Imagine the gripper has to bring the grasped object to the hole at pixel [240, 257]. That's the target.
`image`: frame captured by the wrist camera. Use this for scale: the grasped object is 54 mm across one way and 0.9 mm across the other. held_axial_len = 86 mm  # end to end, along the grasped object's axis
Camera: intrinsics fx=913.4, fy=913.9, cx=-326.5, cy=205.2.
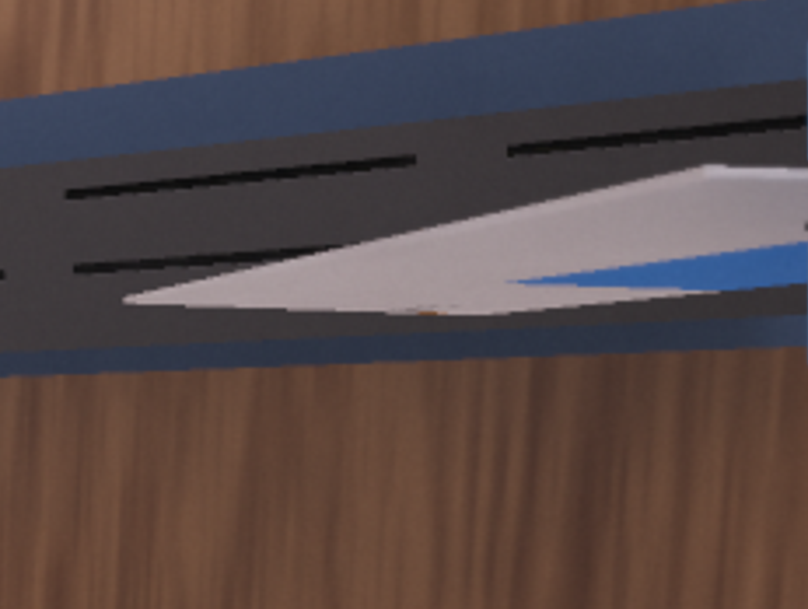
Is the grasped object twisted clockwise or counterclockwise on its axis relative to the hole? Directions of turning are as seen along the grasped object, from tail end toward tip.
clockwise
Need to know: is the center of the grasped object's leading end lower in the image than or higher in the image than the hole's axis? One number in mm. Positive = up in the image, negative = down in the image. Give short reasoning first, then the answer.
Tip at [298, 306], hole at [240, 257]
Gap along the axis ≈ 19.7 mm
Pushed straight in, it lands at [263, 290]
Its miss has a component of 32.2 px down in the image
Scale that way ≈ 5.59 px/mm
Offset = 32.2 / 5.59 = 5.8 mm
=> -5.8
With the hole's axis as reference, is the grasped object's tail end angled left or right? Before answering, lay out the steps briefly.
Tip at [298, 306]
50 mm back along its center line: [605, 262]
If it were straight, that would be at [445, 373]
The difference has a component of 175.6 px right
At about 11.96 px/mm, that's 175.6 / 11.96 = 14.7 mm
Its tail end leans asin(14.7 / 50) = 17° that way, so its tip points left
=> right
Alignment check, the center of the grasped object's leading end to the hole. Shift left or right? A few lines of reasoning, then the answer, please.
Tip at [298, 306], hole at [240, 257]
Gap along the axis ≈ 19.7 mm
Pushed straight in, it lands at [263, 290]
Its miss has a component of 24.6 px right
Scale that way ≈ 6.47 px/mm
Offset = 24.6 / 6.47 = 3.8 mm
=> left
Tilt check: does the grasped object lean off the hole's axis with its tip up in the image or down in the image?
down
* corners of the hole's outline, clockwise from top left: [75, 264], [422, 238], [424, 250], [76, 275]
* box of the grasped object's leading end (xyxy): [132, 297, 466, 315]
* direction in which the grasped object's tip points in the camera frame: [0.03, 0.20, 0.98]
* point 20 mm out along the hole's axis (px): [271, 269]
